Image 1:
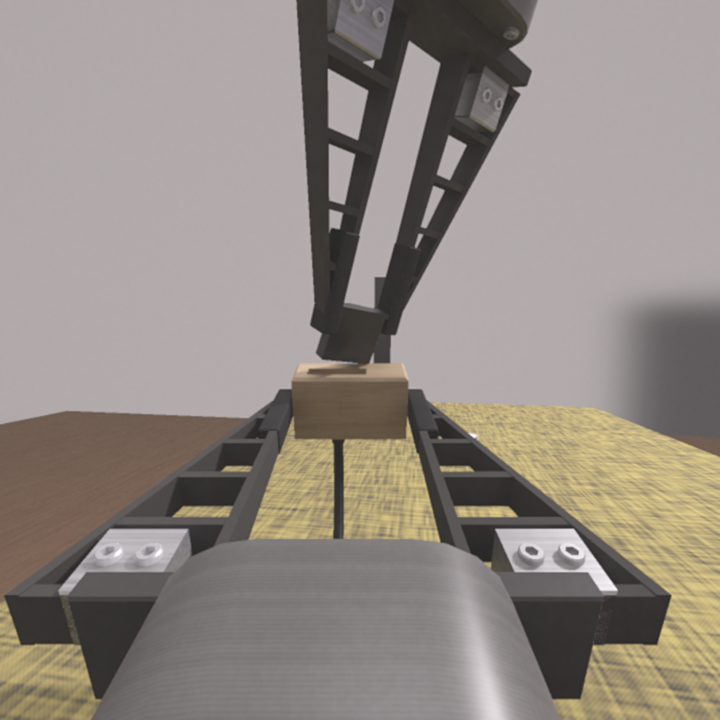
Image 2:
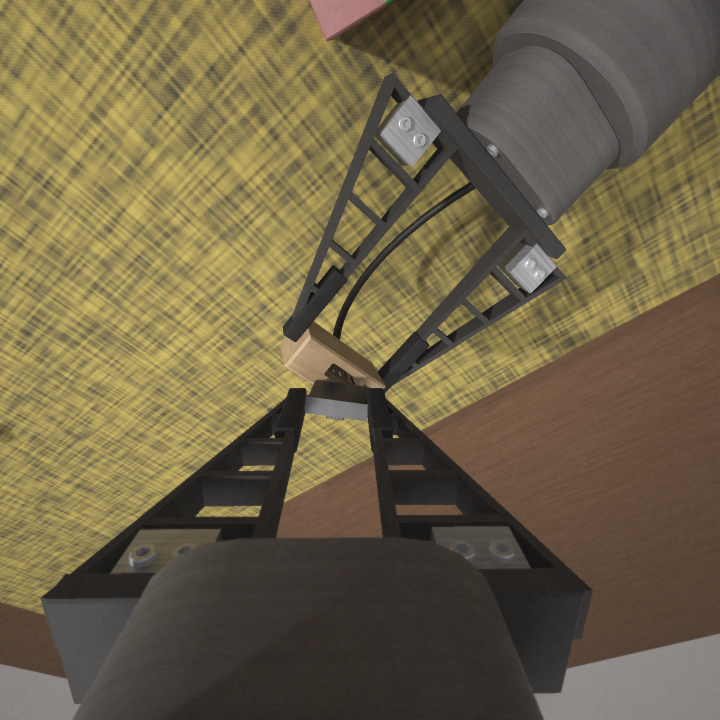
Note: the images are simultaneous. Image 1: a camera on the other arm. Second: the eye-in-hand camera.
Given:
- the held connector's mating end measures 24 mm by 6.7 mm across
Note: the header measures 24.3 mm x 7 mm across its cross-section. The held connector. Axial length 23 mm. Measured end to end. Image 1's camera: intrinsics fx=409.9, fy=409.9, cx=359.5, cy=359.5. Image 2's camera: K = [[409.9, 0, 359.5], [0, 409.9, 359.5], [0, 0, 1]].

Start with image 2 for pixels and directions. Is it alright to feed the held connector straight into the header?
Not yet. Swing the held connector's back end 10° right and 15° away from the camera, pivoting on its leading end. Turn it 32° clockwise, as seen from its back end. Move the held connector 5 mm right. Then slide it straight in.
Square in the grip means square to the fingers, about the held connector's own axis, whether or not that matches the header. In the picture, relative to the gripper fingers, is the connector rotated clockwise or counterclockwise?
It's rotated clockwise.
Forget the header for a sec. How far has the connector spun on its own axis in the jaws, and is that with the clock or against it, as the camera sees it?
7 degrees with the clock
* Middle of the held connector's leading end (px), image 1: [342, 359]
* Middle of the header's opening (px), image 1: [337, 371]
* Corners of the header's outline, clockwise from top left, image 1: [308, 368], [366, 368], [366, 374], [306, 374]
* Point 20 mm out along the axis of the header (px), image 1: [336, 324]
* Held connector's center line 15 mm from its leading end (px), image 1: [354, 325]
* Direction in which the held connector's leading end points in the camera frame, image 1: [-0.31, 0.90, 0.30]
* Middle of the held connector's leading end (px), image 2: [340, 390]
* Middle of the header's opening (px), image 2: [348, 381]
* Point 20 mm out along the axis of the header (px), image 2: [357, 404]
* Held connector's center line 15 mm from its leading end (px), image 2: [337, 401]
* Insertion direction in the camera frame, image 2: [-0.22, -0.43, 0.87]
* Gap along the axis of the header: 4 mm
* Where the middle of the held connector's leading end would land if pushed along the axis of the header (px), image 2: [338, 385]
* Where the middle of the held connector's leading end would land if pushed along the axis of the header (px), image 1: [343, 367]
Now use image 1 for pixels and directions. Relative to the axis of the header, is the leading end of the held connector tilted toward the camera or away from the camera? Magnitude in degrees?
0°
